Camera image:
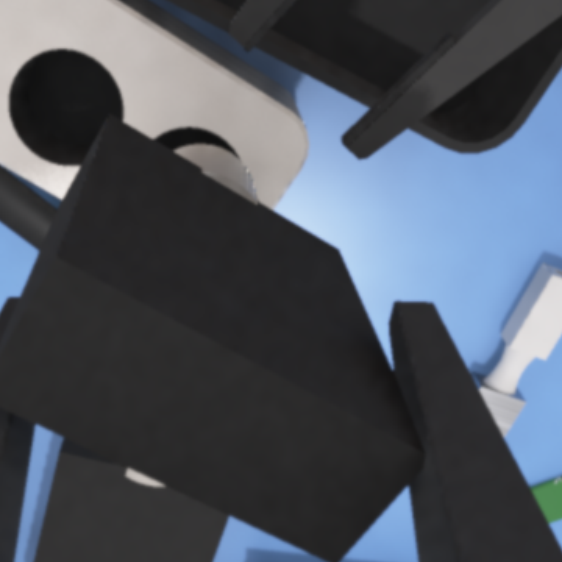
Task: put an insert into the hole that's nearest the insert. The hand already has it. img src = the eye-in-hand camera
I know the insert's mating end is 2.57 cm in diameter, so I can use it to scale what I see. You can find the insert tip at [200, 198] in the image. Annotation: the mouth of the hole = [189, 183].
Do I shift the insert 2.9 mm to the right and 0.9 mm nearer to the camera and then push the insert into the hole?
Not yet. That move goes the wrong way. Tilt the insert's tail end 2 degrees to the left, pivoting on its leading end. Move the insert 2.9 mm to the left and 0.9 mm nearer to the camera. Then slide it straight in.

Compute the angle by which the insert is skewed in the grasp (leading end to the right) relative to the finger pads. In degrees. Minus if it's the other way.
-2
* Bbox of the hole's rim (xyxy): [135, 128, 243, 234]
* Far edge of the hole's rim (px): [183, 234]
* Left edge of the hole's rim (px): [135, 176]
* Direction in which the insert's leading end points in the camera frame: [-0.01, -0.46, 0.89]
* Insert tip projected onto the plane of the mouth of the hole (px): [201, 188]
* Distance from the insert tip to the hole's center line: 3.0 mm
